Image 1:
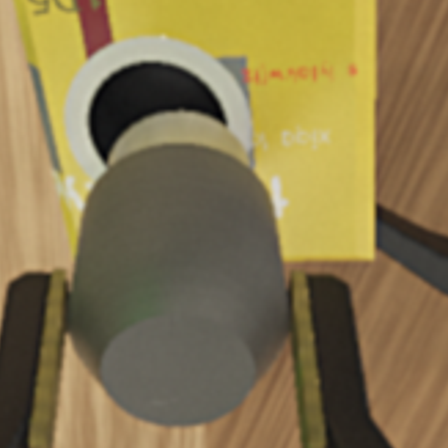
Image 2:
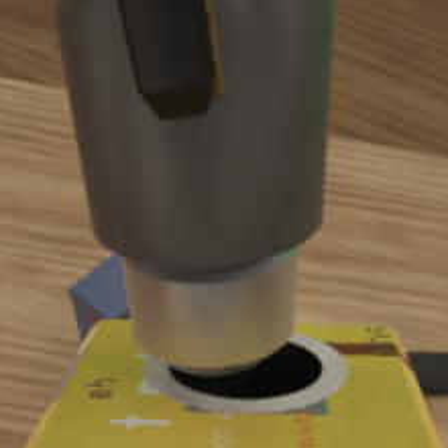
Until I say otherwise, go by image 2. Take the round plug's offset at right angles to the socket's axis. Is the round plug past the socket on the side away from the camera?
No

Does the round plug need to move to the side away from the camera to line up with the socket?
Yes

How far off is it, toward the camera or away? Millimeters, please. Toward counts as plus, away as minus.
+3 mm

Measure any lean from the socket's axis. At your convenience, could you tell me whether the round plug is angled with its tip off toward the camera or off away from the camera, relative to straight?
Away

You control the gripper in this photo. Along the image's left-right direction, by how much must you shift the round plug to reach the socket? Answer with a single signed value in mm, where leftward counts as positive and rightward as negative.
-3 mm

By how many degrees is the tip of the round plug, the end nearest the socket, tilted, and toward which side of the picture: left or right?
2° to the right

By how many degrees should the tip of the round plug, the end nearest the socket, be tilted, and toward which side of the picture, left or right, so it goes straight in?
2° to the left
